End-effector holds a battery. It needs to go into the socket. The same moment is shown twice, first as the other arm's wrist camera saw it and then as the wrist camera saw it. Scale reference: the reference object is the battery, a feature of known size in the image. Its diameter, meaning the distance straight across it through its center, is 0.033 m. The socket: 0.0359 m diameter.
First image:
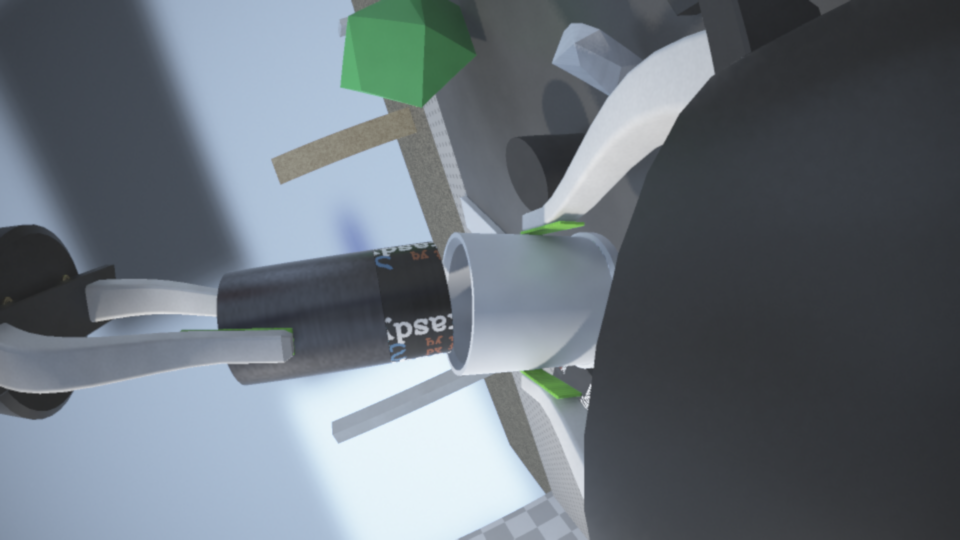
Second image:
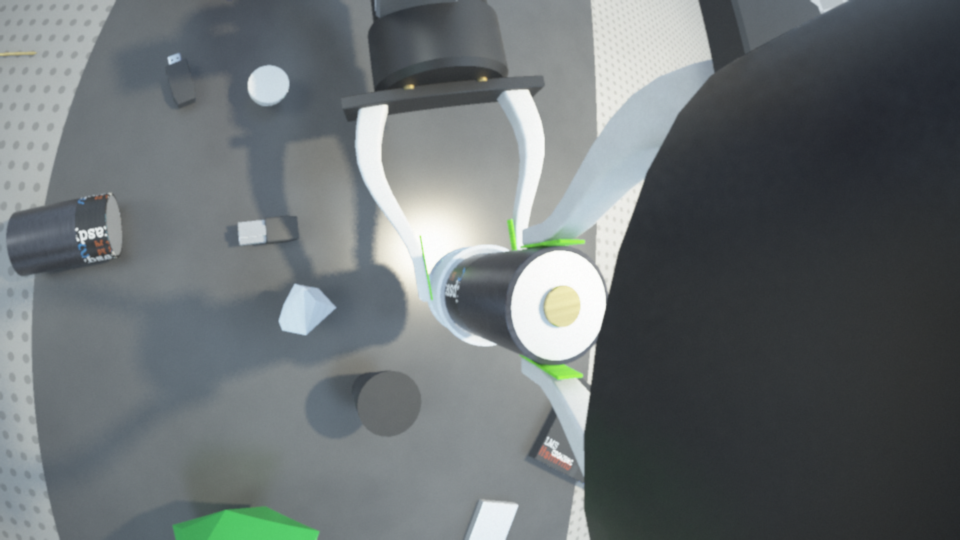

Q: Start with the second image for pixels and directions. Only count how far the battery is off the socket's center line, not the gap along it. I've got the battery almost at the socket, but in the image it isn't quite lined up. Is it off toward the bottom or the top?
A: top

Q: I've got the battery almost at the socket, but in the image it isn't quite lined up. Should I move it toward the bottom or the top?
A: bottom

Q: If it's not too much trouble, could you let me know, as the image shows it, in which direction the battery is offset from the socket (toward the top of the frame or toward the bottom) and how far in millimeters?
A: Toward the top of the frame, 0.8 mm

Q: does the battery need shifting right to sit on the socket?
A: yes

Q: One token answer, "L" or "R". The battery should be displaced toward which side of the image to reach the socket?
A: R

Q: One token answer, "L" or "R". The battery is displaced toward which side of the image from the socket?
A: L

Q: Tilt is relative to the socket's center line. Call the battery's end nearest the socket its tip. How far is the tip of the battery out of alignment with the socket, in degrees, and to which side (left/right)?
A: 9 degrees, left
